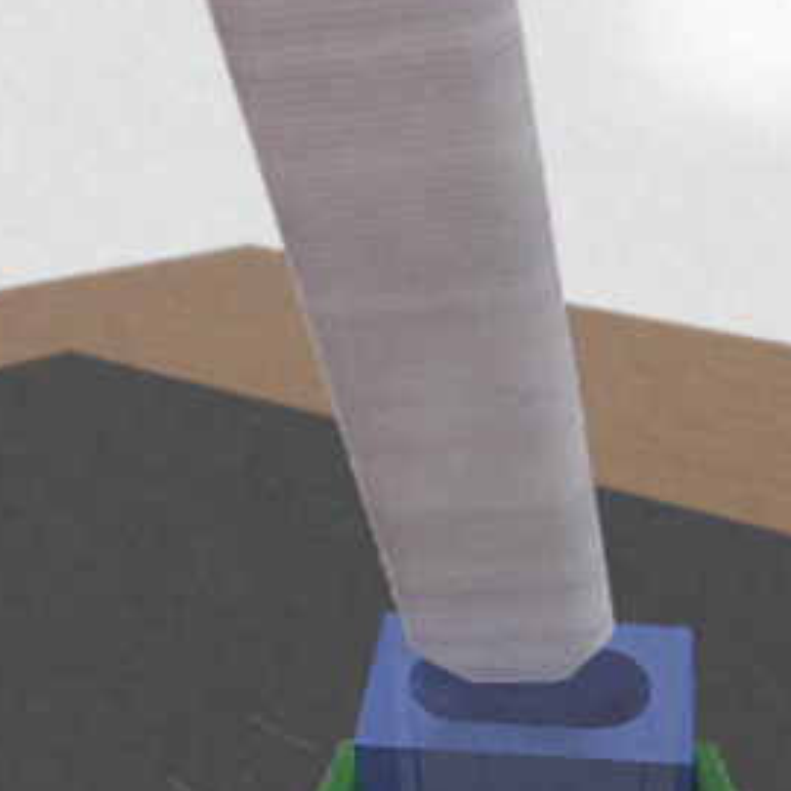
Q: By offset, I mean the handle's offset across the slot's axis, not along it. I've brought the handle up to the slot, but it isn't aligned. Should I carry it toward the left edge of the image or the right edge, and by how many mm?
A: The right edge, 1 mm
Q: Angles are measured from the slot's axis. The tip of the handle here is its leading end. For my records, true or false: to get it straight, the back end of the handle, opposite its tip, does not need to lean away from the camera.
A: False
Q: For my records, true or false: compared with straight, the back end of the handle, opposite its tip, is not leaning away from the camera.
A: True
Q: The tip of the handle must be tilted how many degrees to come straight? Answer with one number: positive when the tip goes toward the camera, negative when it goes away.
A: +6°
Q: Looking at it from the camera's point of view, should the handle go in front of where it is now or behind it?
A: behind
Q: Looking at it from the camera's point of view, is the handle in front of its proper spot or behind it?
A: front
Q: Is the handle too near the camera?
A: Yes
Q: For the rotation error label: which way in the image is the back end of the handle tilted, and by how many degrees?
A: Left, 9°
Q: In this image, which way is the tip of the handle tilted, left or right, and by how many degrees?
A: Right, 9 degrees
